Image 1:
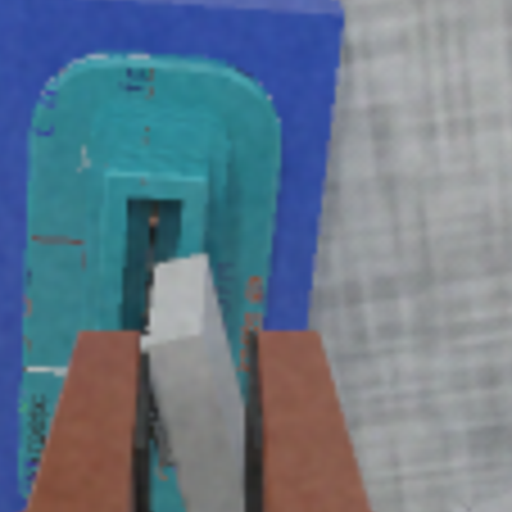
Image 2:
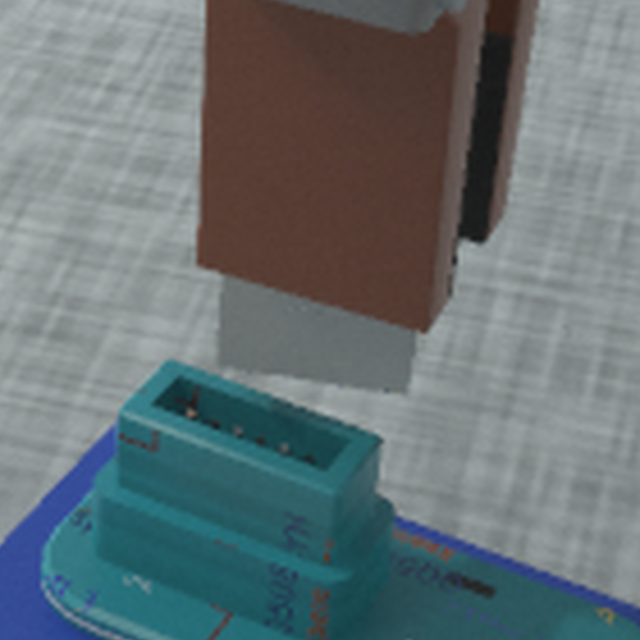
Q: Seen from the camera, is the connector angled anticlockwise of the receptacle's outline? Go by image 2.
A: Yes

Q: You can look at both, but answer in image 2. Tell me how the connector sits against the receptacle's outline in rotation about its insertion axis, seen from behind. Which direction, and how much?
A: Counterclockwise, 18 degrees

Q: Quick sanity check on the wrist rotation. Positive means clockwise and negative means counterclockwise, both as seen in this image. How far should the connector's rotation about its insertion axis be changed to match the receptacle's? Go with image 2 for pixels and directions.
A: 18°

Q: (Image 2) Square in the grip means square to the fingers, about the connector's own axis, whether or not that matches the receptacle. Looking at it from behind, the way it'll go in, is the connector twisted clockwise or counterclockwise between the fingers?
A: counterclockwise

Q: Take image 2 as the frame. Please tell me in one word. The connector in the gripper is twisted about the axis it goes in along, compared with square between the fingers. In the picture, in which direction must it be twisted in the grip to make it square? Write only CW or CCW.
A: CW

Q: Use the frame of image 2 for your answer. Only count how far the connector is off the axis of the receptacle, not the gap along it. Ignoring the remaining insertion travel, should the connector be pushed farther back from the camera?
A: No.

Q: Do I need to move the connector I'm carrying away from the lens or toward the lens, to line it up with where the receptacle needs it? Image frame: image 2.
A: I need to move it toward the lens.

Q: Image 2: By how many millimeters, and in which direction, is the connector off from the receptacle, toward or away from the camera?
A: 3.6 mm away from the camera

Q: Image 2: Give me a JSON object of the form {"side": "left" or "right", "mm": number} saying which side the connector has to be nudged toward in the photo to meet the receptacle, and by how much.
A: {"side": "left", "mm": 5.6}

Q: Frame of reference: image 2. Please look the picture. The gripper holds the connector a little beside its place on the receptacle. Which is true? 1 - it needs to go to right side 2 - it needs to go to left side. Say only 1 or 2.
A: 2

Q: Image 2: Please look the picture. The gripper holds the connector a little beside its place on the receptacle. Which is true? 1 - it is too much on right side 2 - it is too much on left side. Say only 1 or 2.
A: 1
